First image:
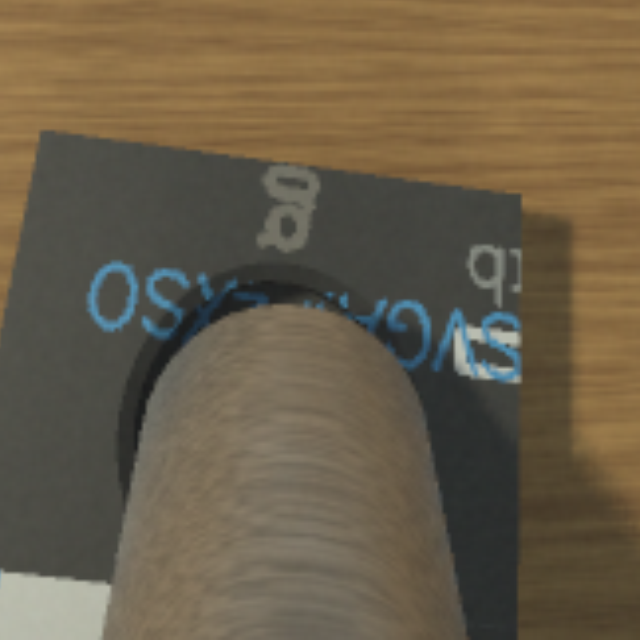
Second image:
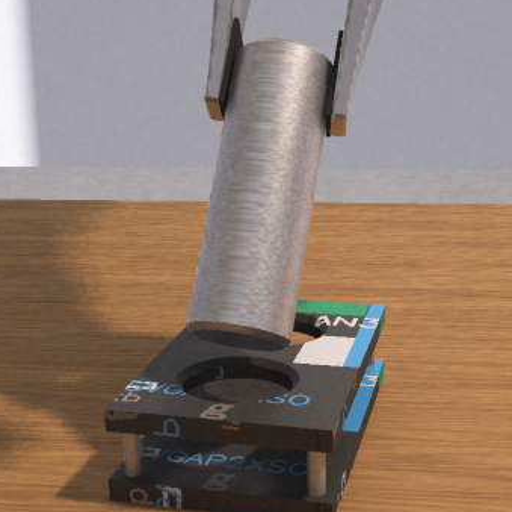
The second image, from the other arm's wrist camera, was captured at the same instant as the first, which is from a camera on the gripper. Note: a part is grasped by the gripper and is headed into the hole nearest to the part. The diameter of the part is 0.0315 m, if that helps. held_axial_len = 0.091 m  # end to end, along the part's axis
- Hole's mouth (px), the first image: [273, 433]
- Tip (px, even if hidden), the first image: [284, 436]
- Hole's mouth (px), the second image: [237, 378]
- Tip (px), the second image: [237, 340]
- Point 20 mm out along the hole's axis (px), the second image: [236, 314]
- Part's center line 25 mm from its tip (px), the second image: [251, 259]
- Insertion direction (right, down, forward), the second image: [0.01, 0.96, 0.28]
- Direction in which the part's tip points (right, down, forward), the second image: [-0.16, 0.96, -0.22]
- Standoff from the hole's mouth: 12 mm
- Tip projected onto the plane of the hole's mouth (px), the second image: [238, 378]
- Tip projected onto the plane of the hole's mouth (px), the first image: [272, 433]
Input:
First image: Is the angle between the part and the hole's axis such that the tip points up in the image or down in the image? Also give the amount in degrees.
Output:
Up, 30°
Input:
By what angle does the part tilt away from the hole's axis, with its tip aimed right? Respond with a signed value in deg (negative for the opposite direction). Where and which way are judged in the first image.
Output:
6
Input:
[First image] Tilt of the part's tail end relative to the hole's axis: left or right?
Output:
Left
